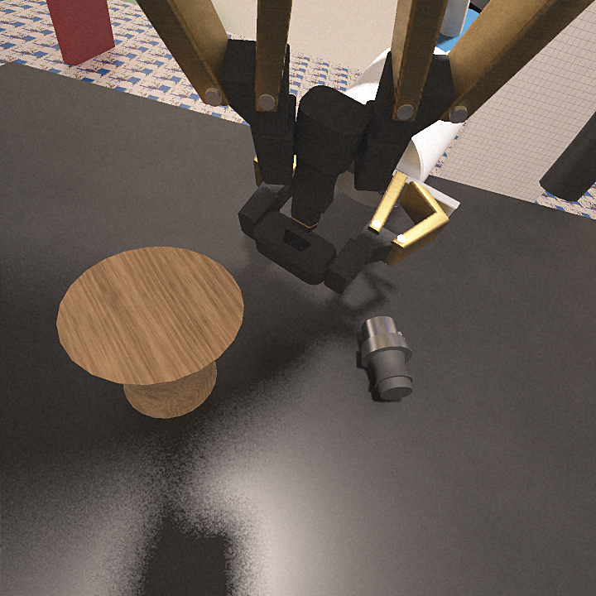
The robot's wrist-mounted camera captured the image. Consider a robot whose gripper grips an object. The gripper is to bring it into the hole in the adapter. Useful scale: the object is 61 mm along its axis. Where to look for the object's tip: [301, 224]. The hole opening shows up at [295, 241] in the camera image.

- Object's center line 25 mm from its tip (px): [312, 188]
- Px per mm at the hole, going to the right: 1.9
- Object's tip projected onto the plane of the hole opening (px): [300, 236]
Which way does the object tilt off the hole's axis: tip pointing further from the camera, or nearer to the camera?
Nearer
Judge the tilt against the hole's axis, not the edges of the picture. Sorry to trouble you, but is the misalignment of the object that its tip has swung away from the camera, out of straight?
No
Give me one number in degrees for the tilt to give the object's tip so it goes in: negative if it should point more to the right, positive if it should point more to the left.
-7.9°
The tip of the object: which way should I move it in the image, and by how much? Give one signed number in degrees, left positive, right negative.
-7.9°
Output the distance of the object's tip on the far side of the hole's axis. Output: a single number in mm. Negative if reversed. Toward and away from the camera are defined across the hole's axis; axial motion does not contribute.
3.3
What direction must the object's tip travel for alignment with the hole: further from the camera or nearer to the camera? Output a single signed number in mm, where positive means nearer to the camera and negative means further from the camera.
3.3
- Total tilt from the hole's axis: 8.8°
